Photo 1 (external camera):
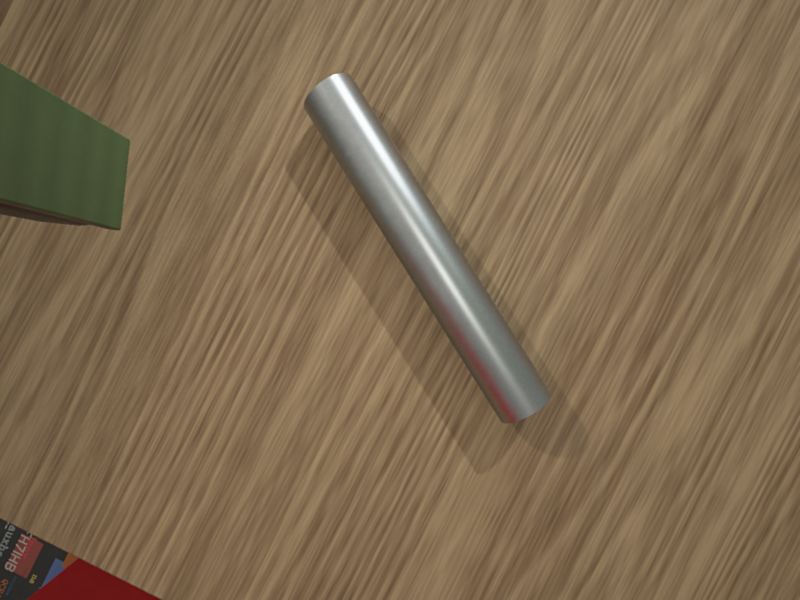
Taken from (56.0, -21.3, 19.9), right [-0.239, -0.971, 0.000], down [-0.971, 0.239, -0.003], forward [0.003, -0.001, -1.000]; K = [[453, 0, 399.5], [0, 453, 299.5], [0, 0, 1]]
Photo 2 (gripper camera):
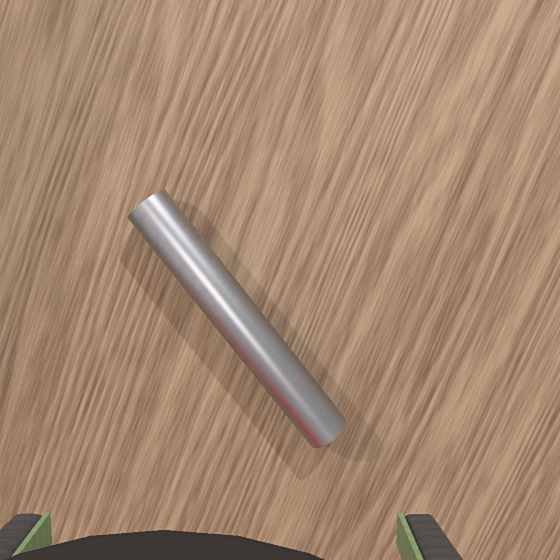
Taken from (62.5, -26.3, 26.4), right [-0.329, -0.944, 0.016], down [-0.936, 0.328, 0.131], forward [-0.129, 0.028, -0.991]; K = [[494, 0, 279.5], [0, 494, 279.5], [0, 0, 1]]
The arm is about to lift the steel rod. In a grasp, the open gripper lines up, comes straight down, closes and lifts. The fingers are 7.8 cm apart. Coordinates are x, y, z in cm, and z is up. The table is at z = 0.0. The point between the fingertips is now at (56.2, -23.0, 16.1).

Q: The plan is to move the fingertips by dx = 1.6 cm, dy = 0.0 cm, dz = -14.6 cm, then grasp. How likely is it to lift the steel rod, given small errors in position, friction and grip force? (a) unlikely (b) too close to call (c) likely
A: a

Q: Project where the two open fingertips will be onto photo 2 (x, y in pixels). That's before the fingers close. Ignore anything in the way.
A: (165, 321) and (316, 322)

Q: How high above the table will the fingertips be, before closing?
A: 1.4 cm
